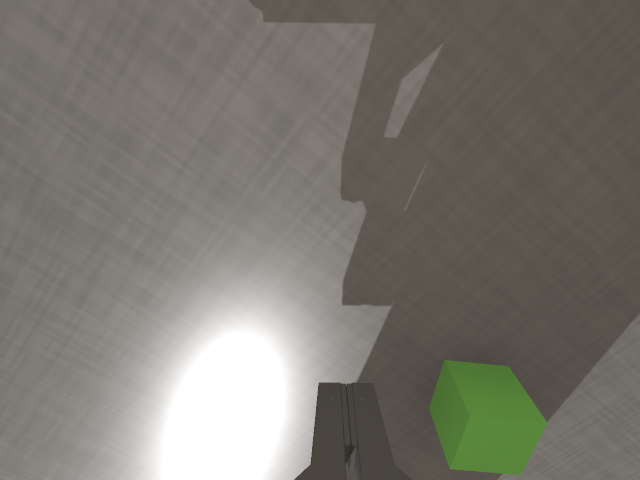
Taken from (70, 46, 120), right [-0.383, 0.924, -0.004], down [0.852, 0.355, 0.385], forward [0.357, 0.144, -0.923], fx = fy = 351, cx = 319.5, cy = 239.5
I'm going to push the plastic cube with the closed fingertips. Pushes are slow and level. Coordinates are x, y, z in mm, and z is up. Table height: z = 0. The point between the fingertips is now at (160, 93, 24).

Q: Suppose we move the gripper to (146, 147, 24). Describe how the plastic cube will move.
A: It slides, and turns clockwise by about 45° (seen from above).
